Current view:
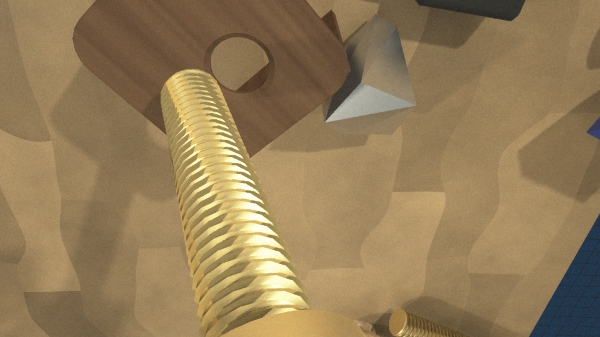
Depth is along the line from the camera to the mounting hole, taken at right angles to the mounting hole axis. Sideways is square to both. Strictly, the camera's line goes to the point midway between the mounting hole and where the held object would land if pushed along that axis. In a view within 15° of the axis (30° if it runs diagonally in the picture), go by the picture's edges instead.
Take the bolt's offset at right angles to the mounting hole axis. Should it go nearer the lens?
Yes
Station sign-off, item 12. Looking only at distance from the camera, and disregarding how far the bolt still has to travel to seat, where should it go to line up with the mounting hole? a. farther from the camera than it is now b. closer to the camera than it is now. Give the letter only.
b
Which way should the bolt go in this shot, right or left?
It should go right.
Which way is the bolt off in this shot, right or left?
It's off to the left.
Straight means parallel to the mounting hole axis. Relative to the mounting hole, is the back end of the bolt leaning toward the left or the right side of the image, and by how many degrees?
Toward the right side, 16 degrees
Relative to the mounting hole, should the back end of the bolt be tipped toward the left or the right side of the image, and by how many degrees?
Toward the left side, 16 degrees
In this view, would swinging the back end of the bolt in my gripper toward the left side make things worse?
No
